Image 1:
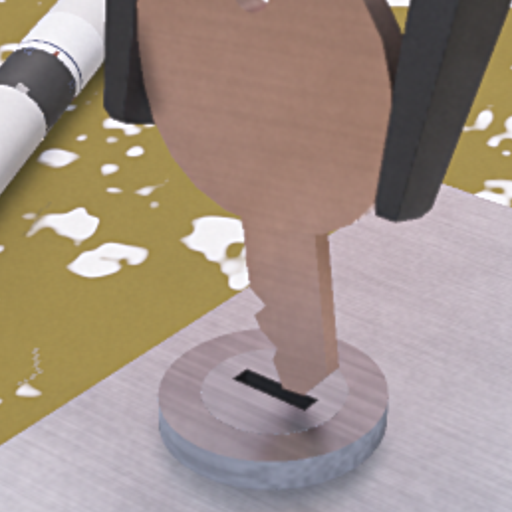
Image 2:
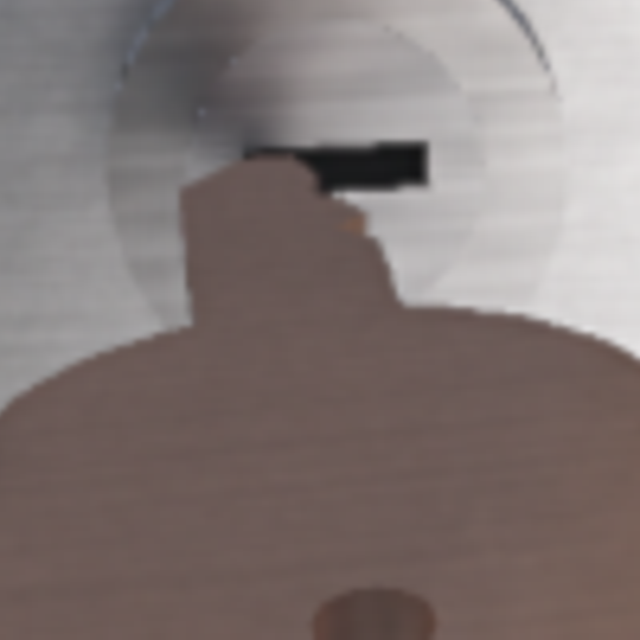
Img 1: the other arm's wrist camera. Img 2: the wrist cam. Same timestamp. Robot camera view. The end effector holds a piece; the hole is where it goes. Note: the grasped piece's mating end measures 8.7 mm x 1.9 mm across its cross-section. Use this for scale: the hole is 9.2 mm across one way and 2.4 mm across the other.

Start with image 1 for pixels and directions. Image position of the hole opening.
x=275, y=389
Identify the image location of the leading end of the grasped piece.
x=299, y=386
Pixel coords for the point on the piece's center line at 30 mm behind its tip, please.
x=272, y=101
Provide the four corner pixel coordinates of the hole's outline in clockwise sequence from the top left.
x=231, y=379, x=246, y=368, x=319, y=400, x=304, y=411
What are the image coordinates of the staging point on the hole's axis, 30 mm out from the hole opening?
x=280, y=119
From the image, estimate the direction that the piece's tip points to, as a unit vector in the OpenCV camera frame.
[0.01, 0.90, 0.43]
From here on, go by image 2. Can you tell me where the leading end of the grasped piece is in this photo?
x=265, y=177
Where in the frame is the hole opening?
x=337, y=168
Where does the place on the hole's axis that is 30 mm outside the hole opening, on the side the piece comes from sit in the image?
x=329, y=492
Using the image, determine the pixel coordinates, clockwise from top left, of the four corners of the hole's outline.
x=243, y=149, x=427, y=138, x=430, y=188, x=246, y=198
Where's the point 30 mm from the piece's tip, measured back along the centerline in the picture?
x=337, y=499
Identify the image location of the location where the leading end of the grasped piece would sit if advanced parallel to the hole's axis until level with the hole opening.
x=266, y=160
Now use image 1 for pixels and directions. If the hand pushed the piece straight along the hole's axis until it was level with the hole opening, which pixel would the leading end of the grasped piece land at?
x=299, y=404
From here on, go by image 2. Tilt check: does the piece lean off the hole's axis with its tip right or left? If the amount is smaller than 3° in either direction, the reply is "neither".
left
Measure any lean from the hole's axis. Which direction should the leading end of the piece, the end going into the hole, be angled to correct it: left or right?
right
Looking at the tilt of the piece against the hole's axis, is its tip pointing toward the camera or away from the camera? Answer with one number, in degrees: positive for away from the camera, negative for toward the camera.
1
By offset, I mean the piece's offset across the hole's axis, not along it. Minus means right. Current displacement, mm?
3.5 mm
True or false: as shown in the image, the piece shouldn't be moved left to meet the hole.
True
